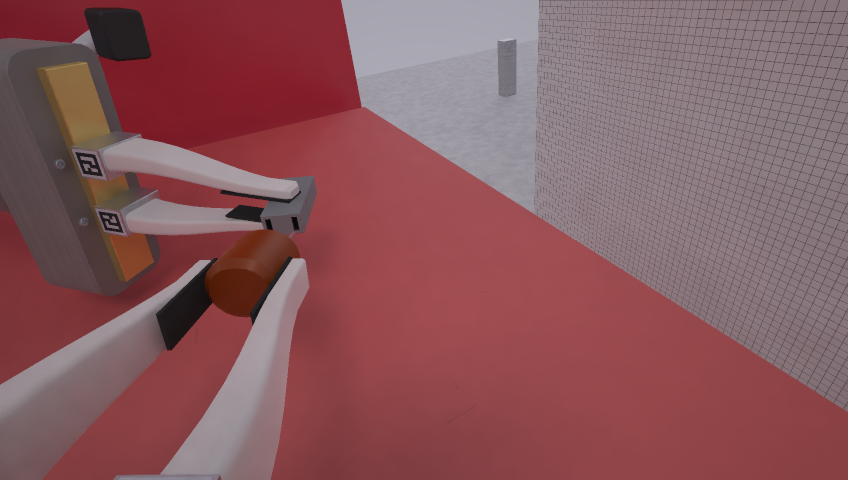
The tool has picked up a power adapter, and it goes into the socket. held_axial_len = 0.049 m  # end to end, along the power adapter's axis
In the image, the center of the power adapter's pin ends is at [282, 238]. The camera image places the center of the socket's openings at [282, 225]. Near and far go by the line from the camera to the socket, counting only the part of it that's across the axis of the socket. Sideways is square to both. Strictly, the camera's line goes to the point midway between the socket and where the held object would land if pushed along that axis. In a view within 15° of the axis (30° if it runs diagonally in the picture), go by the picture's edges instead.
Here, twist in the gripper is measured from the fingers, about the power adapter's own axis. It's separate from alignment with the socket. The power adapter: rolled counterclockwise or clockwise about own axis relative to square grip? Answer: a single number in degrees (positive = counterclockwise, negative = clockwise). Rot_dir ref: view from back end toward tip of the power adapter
2.6
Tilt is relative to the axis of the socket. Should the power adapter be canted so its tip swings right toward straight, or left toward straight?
Left
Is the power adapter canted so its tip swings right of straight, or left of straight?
Right
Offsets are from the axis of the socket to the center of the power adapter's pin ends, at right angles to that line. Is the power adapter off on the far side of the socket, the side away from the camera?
No
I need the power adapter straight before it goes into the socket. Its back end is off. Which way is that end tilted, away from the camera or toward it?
Toward the camera.
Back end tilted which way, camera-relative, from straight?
Toward the camera.
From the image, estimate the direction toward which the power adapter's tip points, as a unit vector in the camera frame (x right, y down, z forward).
[0.00, -0.40, 0.92]
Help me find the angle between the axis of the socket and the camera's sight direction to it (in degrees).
29.8
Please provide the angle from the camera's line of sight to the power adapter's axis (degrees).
29.3
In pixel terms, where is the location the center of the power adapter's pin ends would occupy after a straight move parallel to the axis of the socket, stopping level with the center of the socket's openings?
[288, 223]
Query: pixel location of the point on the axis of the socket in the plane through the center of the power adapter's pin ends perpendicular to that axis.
[275, 240]
